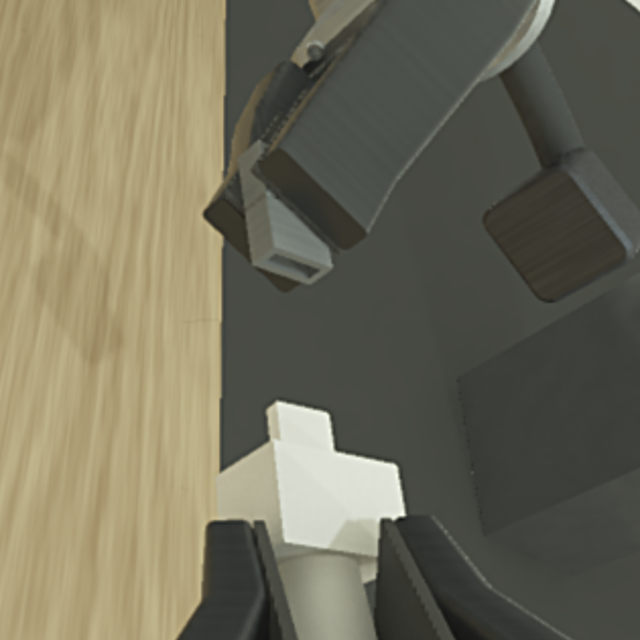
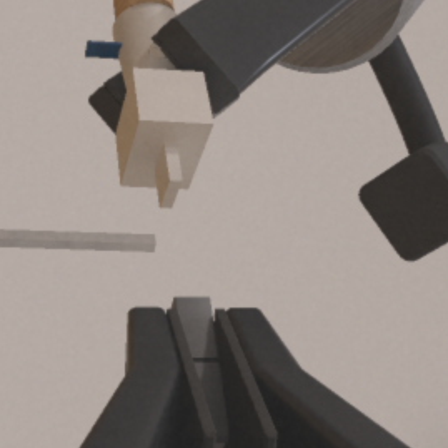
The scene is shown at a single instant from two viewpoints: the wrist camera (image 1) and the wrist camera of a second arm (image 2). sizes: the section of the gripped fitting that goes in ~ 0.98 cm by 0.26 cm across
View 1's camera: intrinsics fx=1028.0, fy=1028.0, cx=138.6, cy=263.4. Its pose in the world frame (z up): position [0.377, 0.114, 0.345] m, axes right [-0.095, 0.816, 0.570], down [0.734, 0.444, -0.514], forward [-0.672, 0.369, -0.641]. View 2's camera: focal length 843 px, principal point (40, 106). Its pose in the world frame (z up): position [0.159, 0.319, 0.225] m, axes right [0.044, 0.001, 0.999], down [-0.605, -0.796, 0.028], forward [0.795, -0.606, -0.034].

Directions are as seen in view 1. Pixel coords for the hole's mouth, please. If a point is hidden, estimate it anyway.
(292, 266)

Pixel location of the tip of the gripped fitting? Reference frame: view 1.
(297, 410)

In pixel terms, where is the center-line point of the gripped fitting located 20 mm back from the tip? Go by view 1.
(313, 537)

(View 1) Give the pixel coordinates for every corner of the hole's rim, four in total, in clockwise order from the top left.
(263, 262), (275, 253), (321, 270), (308, 278)

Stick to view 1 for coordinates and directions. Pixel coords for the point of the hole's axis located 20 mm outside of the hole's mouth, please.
(309, 369)

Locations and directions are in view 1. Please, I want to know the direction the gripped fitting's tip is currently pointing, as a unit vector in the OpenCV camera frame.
[-0.03, -0.84, 0.55]

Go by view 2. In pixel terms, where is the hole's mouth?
(186, 315)

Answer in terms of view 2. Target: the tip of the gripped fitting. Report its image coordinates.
(170, 194)

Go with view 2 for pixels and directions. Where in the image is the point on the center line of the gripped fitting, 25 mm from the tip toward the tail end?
(157, 102)

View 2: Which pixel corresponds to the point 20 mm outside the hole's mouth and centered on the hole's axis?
(174, 218)

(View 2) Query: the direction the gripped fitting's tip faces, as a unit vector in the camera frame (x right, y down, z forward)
[0.02, 0.75, -0.67]

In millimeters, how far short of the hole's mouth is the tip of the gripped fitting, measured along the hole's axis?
28.6 mm

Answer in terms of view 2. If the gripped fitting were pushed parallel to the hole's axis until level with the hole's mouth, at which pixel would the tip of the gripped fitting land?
(187, 327)

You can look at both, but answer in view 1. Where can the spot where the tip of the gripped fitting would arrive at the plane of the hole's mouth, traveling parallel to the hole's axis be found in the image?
(274, 256)

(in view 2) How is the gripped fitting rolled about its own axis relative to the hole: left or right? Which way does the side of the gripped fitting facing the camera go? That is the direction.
right

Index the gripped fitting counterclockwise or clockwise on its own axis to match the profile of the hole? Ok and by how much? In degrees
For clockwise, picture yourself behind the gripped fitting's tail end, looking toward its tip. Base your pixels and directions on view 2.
5° clockwise

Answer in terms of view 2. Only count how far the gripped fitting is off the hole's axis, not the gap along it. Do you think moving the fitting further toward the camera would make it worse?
No

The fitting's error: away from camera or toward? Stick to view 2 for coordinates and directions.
Away from the camera.

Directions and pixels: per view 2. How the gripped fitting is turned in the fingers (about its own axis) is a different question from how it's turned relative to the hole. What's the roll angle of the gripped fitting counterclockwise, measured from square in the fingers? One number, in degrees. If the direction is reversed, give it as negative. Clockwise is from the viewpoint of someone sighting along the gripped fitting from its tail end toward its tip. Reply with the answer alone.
-28

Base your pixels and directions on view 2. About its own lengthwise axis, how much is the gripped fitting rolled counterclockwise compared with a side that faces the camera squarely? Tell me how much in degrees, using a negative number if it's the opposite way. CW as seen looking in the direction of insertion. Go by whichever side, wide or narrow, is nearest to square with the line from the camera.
17

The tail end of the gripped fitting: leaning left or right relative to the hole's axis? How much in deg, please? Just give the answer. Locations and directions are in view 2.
1° left

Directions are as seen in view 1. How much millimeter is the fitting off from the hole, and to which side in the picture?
2.7 mm to the left
